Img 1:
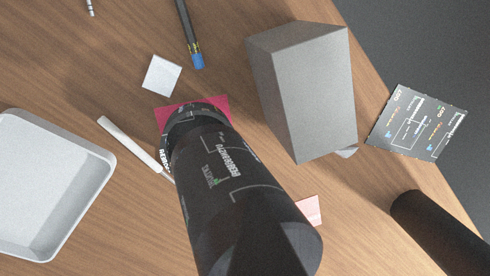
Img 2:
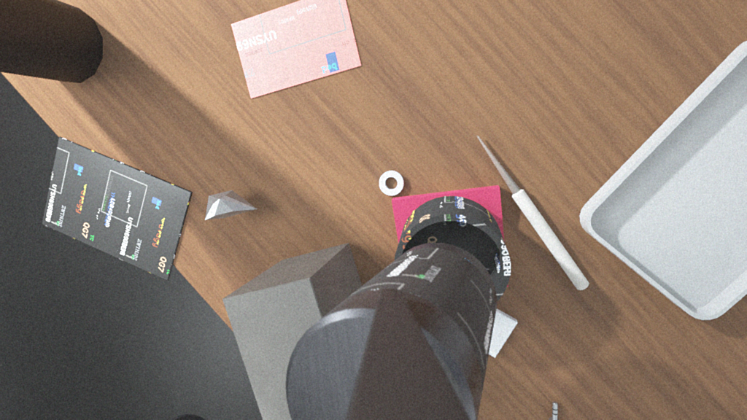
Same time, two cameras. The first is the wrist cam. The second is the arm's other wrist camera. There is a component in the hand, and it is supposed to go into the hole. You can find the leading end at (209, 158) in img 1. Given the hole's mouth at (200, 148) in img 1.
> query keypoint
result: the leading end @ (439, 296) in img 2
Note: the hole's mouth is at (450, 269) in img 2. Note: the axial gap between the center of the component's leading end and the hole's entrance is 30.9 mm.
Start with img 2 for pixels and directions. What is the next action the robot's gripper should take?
Tilt the component's tail end 10 degrees to the right and 10 degrees further from the camera, pivoting on its leading end. Shift the component 6.3 mm to the right and 2.4 mm nearer to the camera. Then push it straight in.
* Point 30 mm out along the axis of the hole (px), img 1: (201, 161)
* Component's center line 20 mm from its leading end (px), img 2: (432, 308)
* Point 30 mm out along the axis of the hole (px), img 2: (451, 292)
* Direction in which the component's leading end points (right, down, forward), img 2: [0.33, -0.11, 0.94]
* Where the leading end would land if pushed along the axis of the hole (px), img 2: (440, 272)
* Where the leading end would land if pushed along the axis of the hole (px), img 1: (207, 145)
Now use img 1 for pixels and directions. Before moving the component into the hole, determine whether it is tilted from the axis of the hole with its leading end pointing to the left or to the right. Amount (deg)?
9 degrees left
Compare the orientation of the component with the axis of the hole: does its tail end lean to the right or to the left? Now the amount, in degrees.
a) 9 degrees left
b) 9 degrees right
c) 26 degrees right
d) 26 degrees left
b
